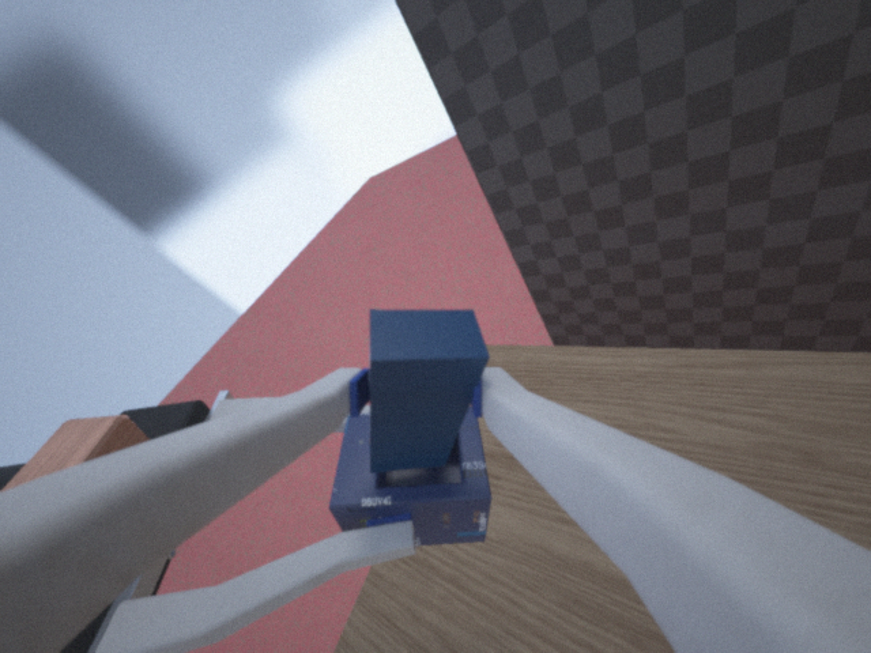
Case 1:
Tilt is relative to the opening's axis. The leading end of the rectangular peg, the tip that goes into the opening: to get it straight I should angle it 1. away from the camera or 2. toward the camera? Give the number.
2

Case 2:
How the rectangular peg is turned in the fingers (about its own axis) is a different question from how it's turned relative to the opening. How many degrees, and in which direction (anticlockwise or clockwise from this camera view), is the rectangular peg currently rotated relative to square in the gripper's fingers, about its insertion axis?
9.4°, anticlockwise

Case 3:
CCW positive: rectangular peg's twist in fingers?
+9.4°

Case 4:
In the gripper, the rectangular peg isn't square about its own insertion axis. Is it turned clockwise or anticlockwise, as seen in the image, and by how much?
anticlockwise, 9.4°

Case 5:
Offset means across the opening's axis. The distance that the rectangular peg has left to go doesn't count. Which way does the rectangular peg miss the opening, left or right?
left

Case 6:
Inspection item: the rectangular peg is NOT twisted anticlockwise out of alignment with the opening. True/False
False

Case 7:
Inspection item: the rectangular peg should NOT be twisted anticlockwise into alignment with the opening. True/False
True

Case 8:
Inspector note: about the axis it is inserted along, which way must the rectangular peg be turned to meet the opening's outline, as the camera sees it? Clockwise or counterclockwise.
clockwise

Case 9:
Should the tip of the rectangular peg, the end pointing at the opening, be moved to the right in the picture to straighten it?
Yes

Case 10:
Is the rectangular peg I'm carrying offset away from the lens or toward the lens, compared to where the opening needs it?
It's offset away from the lens.

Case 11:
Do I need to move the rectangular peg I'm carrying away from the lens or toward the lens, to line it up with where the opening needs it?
I need to move it toward the lens.
